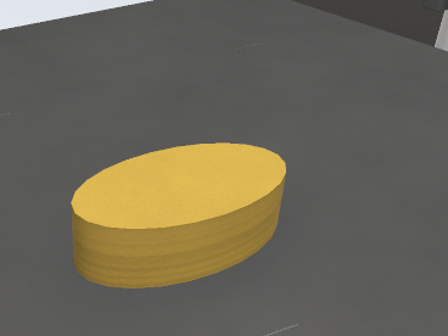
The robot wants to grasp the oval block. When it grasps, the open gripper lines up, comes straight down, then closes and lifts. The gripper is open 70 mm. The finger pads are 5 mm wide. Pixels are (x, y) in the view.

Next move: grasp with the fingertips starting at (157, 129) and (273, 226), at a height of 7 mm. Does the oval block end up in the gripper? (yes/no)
no
